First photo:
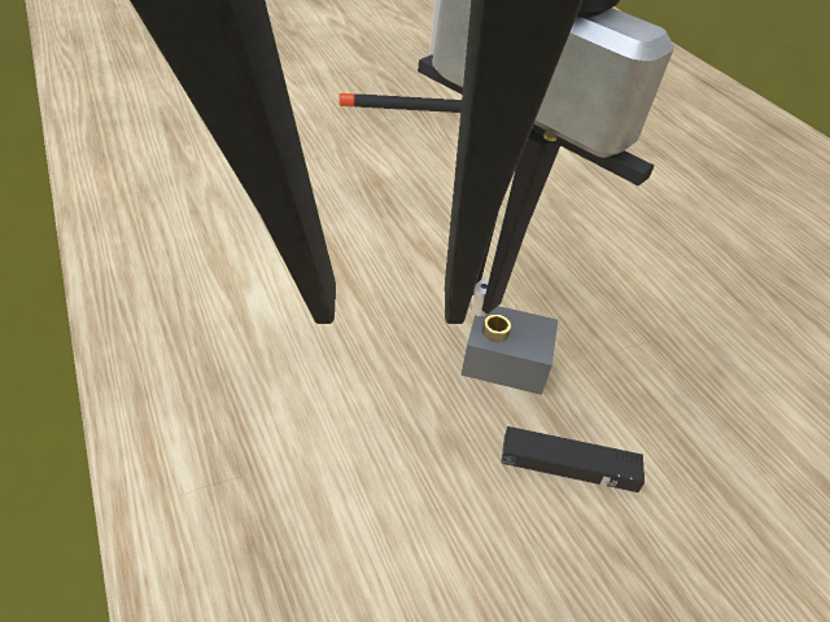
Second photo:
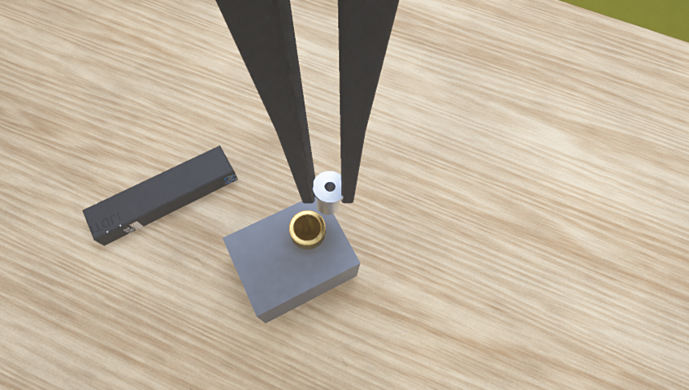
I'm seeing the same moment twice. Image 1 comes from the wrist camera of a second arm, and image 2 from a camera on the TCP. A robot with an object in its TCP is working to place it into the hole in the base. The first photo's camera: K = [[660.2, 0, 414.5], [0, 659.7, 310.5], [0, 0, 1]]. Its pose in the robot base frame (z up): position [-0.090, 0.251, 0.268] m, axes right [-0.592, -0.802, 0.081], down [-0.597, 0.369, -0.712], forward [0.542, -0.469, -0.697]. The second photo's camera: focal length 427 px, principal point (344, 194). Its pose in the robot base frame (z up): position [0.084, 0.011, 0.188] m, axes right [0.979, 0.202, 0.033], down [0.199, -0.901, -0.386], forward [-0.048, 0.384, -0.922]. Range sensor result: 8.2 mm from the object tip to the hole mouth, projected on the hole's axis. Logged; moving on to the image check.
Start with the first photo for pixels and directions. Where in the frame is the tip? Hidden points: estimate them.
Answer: (480, 310)

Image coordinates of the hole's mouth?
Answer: (497, 323)

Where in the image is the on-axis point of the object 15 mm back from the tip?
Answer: (483, 288)

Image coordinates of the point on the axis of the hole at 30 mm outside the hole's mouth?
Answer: (508, 280)

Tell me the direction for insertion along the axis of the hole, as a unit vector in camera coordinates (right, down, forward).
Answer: [-0.08, 0.71, 0.70]

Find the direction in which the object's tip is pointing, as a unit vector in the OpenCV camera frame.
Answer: [-0.05, 0.73, 0.68]

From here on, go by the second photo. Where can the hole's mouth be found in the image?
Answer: (307, 227)

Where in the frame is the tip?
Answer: (327, 204)

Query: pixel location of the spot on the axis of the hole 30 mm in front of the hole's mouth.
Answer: (302, 197)

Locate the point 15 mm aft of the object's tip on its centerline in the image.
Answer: (329, 188)

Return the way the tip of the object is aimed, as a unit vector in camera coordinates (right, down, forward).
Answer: [-0.08, 0.39, 0.92]

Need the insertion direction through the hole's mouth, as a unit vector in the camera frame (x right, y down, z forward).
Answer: [-0.03, 0.39, 0.92]

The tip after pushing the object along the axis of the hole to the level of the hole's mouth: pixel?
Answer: (327, 211)

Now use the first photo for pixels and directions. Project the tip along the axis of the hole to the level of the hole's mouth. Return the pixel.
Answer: (478, 321)

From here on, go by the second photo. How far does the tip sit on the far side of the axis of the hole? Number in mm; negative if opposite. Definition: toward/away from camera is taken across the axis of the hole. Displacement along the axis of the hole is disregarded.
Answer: 5.6

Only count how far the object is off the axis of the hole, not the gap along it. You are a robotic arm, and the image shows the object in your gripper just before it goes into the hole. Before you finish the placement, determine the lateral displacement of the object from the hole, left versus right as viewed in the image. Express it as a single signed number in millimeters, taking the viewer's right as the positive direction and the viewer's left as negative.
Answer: +8.5 mm

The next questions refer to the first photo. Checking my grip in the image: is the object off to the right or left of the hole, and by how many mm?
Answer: Left, 10.0 mm

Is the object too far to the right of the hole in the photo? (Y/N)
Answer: N
